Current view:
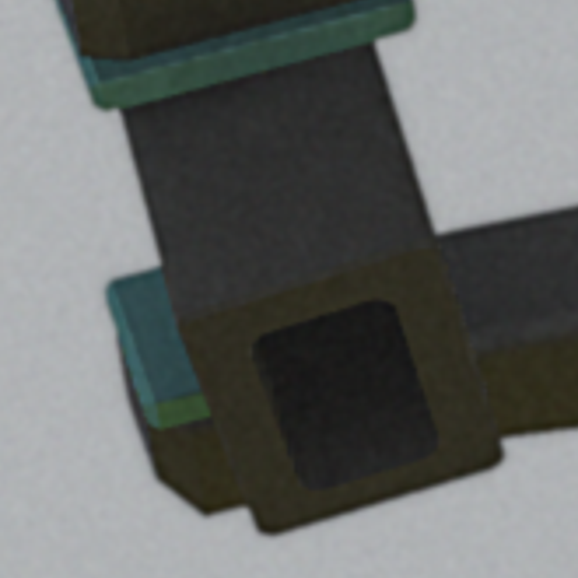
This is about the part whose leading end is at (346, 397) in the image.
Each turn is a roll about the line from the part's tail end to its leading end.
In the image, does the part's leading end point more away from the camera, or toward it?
Toward
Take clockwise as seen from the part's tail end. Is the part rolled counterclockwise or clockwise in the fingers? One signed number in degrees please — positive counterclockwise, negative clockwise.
-7.9
